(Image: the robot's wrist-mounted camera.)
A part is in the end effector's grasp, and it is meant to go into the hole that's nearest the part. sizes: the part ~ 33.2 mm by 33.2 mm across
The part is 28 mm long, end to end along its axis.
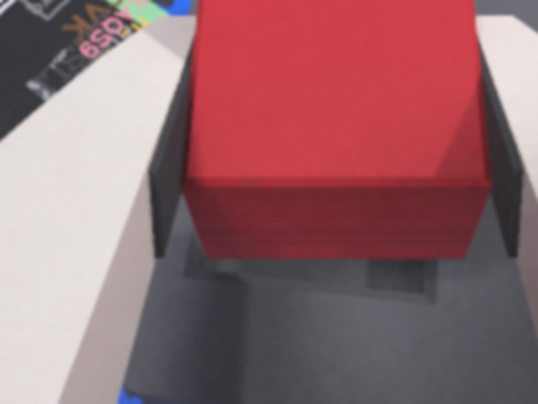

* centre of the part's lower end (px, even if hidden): [335, 139]
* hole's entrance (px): [322, 168]
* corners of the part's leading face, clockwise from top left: [230, 39], [441, 39], [457, 254], [214, 254]
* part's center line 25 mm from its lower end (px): [336, 55]
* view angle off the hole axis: 20.5 degrees
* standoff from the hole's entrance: 26.7 mm
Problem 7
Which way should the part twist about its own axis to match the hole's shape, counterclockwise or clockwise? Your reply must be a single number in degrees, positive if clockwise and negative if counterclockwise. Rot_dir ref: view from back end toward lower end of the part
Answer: 6.2
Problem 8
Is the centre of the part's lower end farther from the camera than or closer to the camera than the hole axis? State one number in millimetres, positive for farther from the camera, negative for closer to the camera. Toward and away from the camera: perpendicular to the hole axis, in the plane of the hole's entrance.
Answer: -5.9
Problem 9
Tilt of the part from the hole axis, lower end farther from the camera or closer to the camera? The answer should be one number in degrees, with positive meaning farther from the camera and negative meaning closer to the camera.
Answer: -0.6
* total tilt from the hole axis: 0.8 degrees
